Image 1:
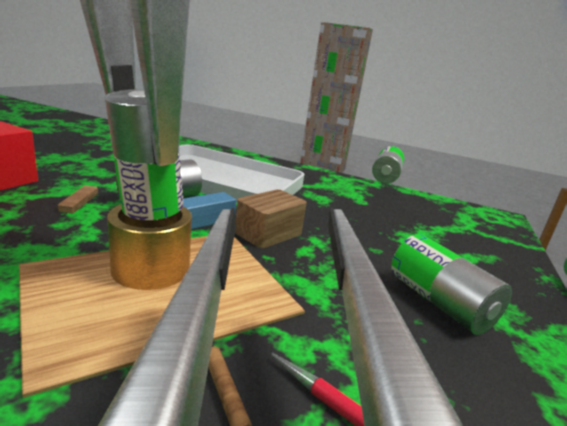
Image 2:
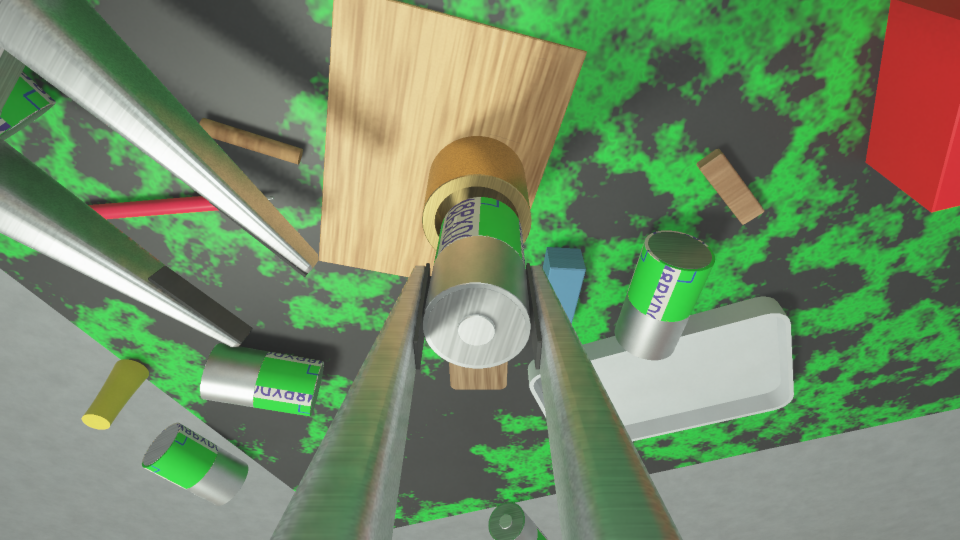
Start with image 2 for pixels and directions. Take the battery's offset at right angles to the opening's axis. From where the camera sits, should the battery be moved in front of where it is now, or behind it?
in front

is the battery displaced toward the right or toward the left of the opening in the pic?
toward the right

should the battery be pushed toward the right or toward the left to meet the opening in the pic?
toward the left

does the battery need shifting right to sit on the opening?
no

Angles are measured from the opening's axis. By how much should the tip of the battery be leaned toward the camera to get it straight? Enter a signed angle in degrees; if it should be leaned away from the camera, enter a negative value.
7°

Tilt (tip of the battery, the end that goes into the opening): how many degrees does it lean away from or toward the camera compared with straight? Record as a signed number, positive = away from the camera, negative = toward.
7°

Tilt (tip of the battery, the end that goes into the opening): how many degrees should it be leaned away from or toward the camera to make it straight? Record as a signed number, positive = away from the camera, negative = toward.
-7°

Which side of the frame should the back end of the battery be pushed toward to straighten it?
Right

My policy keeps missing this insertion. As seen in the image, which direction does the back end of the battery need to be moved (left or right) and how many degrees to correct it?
Right, 2 degrees
